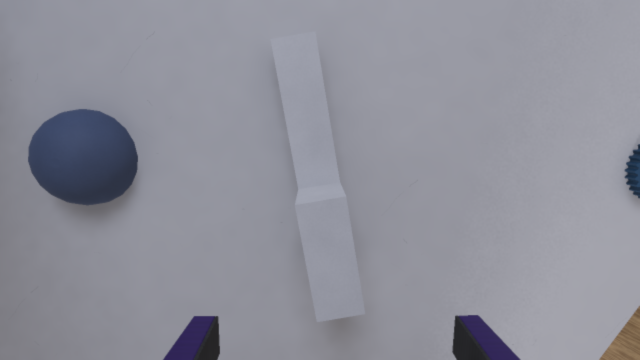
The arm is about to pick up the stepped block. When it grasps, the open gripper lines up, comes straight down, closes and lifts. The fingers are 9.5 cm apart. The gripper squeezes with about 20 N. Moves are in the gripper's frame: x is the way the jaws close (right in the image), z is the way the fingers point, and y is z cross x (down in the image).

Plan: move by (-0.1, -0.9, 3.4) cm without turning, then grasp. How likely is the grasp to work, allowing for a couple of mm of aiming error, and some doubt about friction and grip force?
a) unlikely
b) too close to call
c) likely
b

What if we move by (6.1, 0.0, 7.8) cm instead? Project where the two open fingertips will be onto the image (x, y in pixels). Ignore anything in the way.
(350, 259) and (500, 259)
